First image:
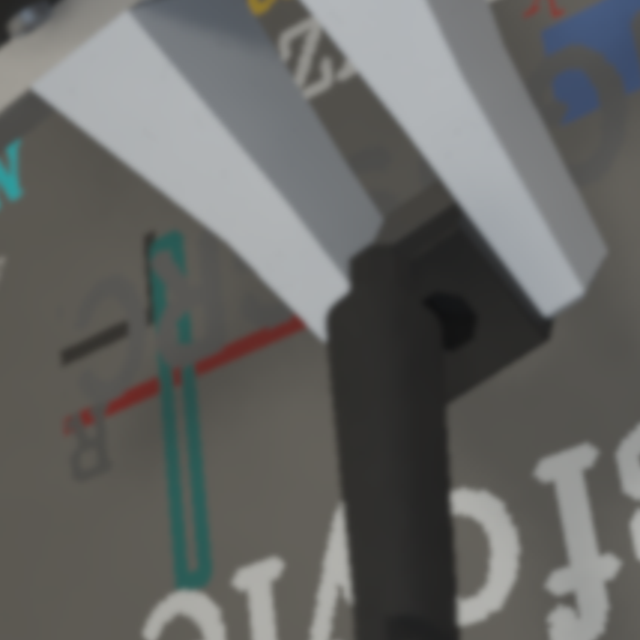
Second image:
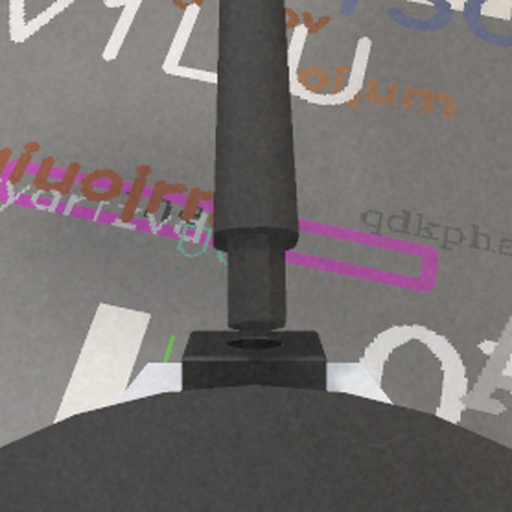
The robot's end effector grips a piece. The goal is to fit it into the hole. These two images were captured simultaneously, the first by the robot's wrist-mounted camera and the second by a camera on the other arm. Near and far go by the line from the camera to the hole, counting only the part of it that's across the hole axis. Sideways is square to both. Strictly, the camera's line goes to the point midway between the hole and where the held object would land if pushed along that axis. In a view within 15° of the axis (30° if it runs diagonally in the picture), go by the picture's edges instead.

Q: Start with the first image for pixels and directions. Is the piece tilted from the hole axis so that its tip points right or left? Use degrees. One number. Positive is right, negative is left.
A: -18
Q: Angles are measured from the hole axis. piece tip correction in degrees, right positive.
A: 18
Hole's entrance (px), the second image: (254, 342)
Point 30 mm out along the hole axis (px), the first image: (390, 473)
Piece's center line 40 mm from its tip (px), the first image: (403, 585)
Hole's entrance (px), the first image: (444, 322)
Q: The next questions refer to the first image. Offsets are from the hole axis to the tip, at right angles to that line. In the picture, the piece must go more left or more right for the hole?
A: More right
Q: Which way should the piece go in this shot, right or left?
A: It should go right.
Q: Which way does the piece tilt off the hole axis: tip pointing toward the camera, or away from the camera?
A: Toward
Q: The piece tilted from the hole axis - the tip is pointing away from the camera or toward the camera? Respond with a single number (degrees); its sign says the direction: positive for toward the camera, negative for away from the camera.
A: 10
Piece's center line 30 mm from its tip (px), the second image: (252, 54)
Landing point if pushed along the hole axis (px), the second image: (256, 360)
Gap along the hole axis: 3.6 mm
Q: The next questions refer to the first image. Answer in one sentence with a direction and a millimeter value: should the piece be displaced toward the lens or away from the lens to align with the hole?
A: It should be displaced 4.6 mm away from the lens.
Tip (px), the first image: (378, 266)
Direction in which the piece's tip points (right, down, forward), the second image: [0.02, 0.97, -0.25]
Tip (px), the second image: (257, 326)
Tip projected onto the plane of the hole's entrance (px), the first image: (385, 253)
